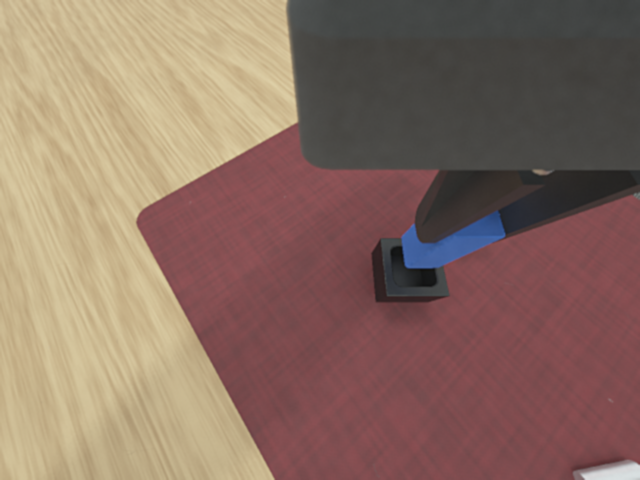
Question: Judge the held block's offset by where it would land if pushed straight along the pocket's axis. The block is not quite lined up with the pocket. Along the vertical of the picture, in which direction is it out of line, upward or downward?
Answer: Upward
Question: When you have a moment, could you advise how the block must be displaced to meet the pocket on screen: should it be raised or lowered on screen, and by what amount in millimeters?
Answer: Lowered, 7 mm
